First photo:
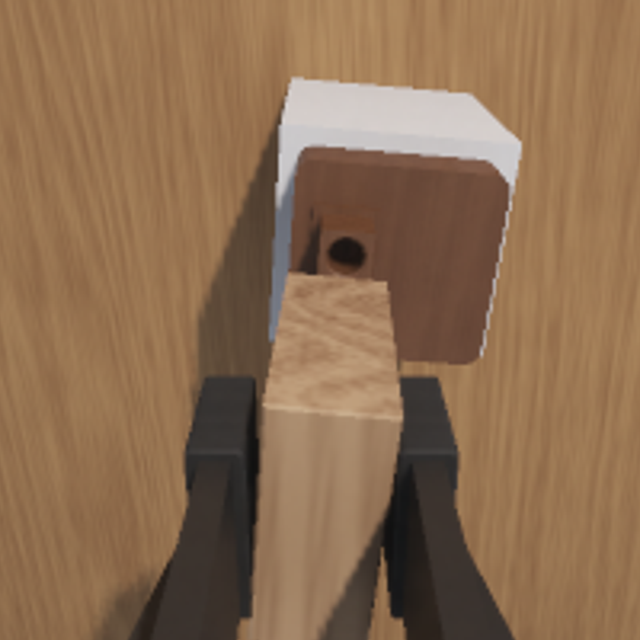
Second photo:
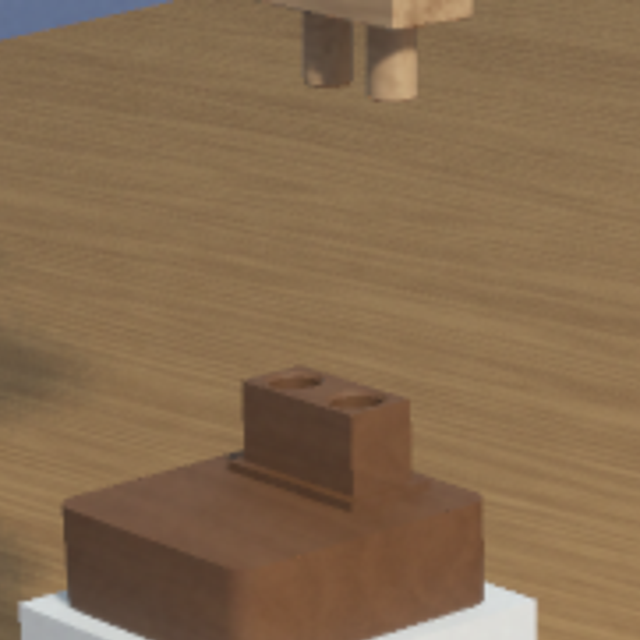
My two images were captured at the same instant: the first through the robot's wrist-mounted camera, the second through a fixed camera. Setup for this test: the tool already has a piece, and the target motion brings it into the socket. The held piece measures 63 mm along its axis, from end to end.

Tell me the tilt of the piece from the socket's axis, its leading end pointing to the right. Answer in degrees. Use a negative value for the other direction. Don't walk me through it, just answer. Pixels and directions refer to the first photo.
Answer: 1.5
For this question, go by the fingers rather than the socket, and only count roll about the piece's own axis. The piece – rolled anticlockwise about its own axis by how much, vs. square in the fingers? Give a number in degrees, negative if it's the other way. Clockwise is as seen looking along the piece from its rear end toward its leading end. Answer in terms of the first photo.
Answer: -5.2
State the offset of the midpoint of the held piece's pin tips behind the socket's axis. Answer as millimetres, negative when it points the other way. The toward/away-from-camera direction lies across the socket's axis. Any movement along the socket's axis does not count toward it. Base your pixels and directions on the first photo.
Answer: -6.8
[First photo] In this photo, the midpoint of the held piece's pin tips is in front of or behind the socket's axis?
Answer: in front
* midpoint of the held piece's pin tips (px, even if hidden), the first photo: [328, 347]
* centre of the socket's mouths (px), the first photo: [342, 290]
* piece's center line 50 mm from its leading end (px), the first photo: [321, 486]
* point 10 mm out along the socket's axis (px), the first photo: [343, 304]
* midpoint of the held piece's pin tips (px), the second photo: [359, 91]
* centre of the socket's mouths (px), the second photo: [324, 389]
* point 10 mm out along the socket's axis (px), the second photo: [322, 332]
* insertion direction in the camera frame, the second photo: [0.03, 0.92, 0.39]
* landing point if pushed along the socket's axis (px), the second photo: [368, 391]
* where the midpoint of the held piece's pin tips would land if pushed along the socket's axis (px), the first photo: [327, 263]
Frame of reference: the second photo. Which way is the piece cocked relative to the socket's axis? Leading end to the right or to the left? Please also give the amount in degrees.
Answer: left, 1.4°
